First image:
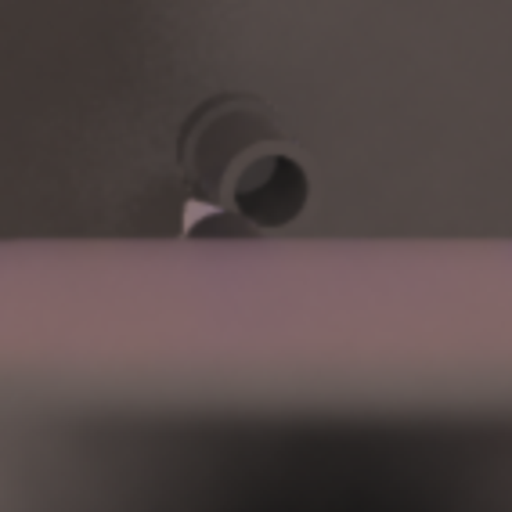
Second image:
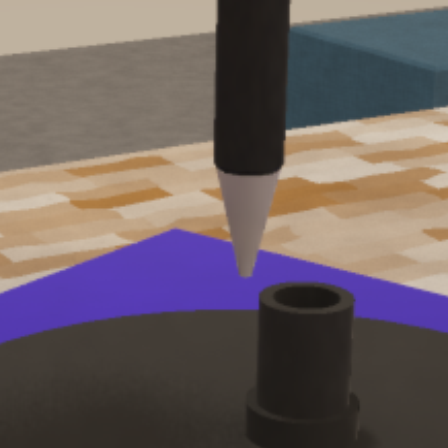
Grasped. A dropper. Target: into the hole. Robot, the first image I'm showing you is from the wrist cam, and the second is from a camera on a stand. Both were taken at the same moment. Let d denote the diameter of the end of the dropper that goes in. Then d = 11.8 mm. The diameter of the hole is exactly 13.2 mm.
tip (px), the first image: (192, 207)
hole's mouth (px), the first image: (271, 191)
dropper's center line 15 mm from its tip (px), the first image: (212, 237)
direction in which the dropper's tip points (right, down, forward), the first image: [-0.30, -0.36, 0.88]
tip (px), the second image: (245, 275)
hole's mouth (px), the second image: (306, 297)
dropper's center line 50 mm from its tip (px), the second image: (253, 5)
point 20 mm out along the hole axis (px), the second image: (311, 197)
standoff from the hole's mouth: 7.6 mm
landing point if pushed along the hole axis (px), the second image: (244, 313)
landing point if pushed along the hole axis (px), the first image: (183, 193)
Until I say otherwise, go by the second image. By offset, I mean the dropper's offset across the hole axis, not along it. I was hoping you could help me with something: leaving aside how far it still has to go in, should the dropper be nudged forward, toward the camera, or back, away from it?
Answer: back
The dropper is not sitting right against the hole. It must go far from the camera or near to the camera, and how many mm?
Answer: Far from the camera, by 10.2 mm.
